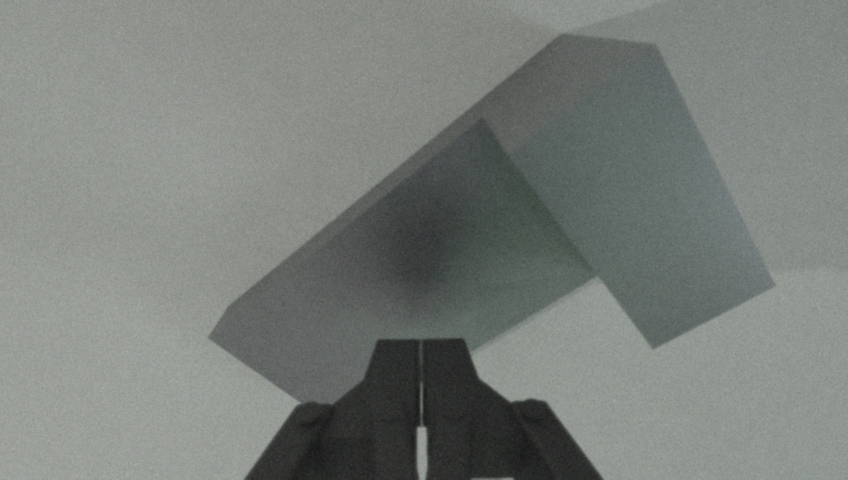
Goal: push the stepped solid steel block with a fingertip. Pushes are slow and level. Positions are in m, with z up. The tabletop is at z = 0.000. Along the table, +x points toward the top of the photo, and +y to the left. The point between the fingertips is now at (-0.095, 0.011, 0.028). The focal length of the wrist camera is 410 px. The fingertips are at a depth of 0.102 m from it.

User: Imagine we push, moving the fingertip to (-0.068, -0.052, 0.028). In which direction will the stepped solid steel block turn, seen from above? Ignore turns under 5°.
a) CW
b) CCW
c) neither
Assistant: b
